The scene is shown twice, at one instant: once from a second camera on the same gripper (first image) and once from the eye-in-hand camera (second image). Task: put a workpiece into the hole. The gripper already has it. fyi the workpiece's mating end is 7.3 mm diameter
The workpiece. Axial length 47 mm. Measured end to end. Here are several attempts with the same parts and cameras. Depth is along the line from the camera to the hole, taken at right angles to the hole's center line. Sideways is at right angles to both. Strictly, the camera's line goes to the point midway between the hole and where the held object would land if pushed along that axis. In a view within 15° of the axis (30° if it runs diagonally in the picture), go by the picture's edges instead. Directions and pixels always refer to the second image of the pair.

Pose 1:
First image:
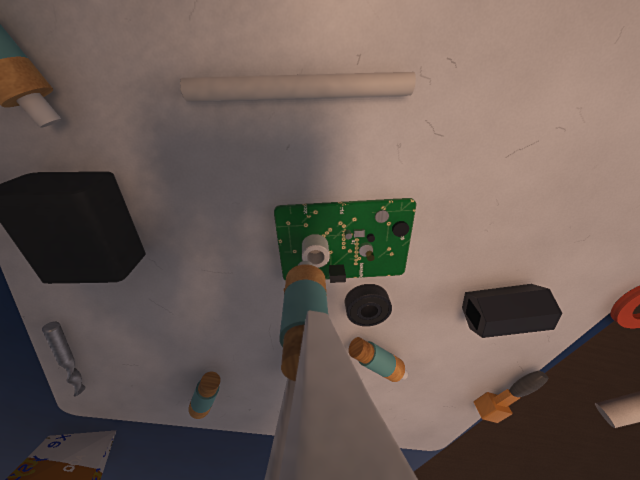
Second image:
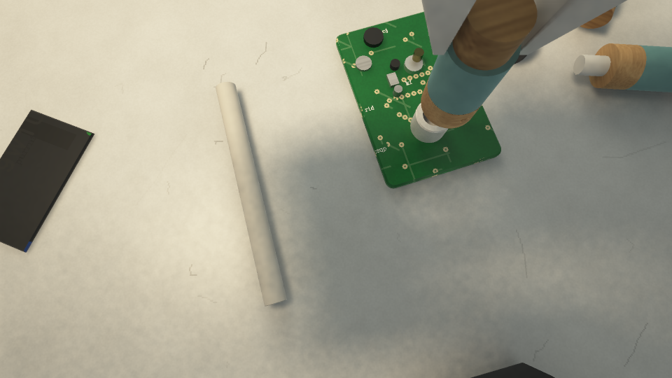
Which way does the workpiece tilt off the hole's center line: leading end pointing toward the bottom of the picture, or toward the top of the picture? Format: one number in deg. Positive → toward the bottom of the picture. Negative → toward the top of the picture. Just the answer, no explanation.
-1

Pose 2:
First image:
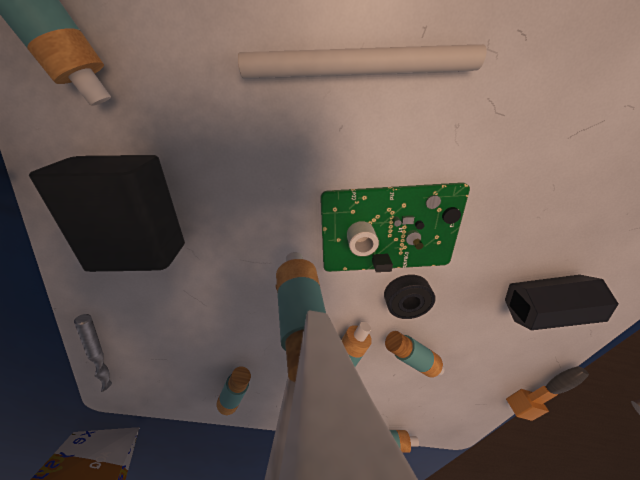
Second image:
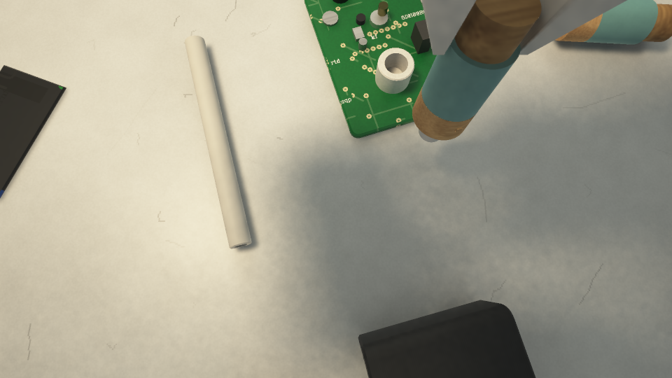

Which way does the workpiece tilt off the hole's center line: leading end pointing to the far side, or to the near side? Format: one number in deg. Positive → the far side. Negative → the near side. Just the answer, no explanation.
-10

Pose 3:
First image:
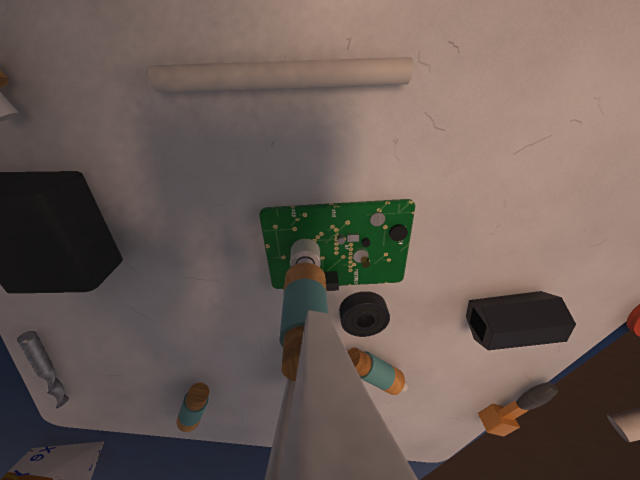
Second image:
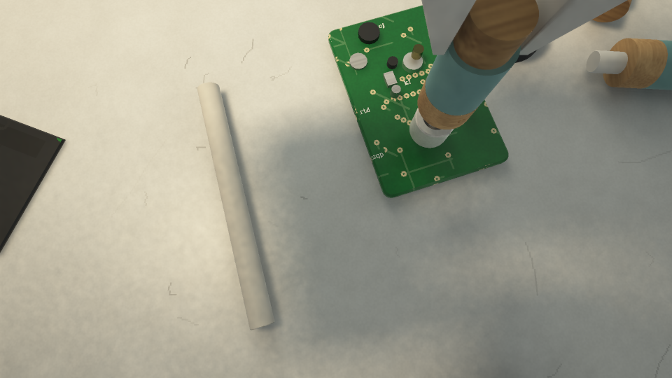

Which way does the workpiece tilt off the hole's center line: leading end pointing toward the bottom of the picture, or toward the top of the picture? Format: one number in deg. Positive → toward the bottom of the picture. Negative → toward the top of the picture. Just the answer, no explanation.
0

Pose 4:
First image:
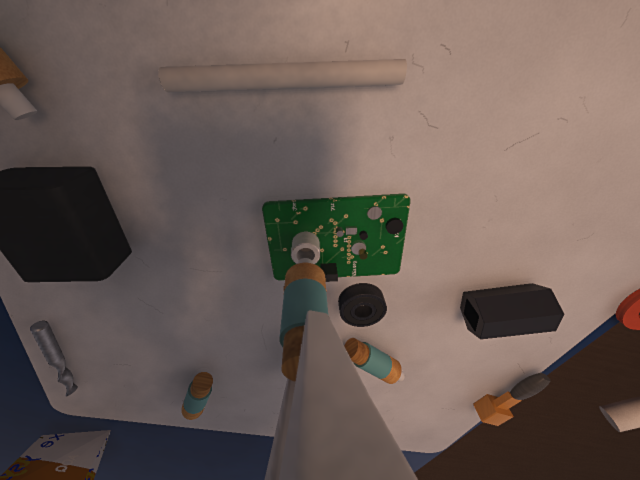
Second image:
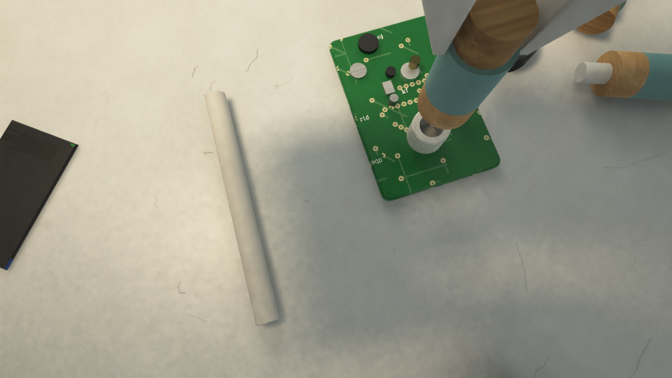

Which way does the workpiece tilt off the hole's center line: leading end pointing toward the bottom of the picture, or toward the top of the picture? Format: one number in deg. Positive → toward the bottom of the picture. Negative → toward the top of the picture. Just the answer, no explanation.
0

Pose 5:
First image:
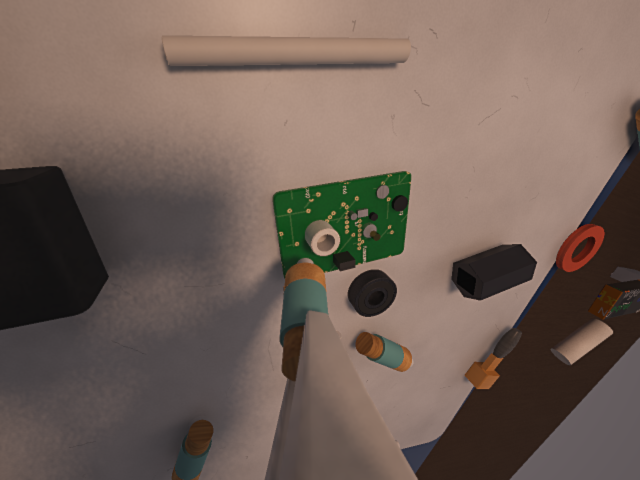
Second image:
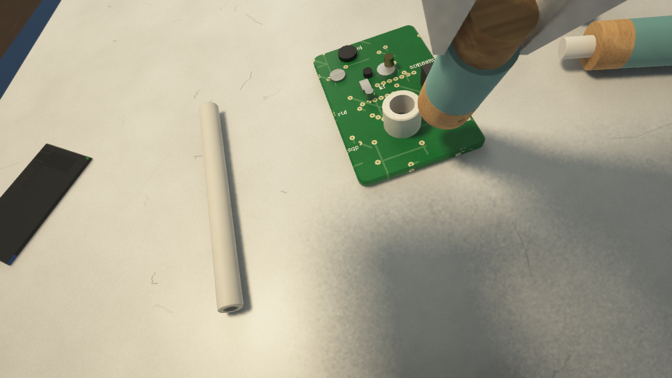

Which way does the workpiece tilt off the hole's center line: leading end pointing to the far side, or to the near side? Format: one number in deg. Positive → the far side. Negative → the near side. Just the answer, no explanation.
14
